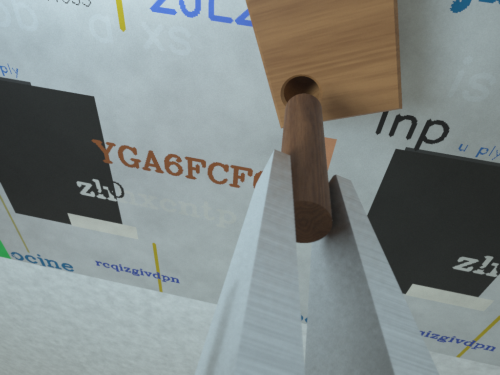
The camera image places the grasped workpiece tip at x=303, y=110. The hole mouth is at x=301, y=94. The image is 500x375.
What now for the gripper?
Swing the grasped workpiece's tail end 4° to the left and 4° away from the viewer, pivoting on its tip. Shift the grasped workpiece 0.002 m to the left and 0.001 m away from the viewer. Then push it straight in.
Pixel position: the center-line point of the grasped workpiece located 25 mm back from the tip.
x=303, y=135
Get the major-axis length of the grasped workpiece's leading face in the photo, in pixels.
37
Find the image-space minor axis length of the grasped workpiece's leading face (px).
33
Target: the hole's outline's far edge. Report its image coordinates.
x=298, y=110
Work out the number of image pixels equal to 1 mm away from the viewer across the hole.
1.7
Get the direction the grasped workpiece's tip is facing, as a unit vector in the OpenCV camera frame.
[0.12, -0.60, 0.79]
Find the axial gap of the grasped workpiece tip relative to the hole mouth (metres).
0.020
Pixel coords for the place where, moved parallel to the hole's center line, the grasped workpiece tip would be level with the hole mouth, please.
x=306, y=93
